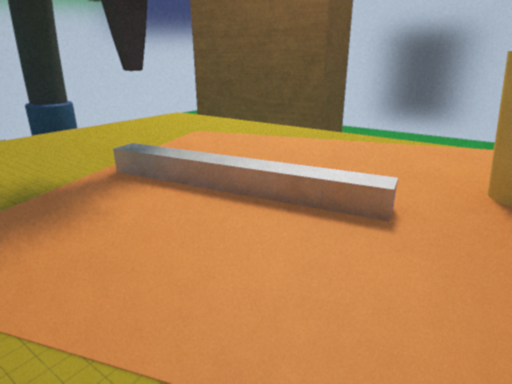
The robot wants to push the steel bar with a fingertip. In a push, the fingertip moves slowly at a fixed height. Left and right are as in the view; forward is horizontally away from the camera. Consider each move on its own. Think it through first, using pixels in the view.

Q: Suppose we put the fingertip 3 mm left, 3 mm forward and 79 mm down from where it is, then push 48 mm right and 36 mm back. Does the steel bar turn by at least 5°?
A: Center of mass: [235, 174]
Path: [140, 146] to [176, 154]
The line of the push goes through the center of mass.
That leaves almost no lever to turn it.
Answer: No

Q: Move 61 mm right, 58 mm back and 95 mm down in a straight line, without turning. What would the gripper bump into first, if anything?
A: Path of the gripper's tip: [133, 71] to [189, 177]
Height above the table: 97 mm to 2 mm
After 97 mm, a finger hits the steel bar at [167, 151].
Answer: The steel bar
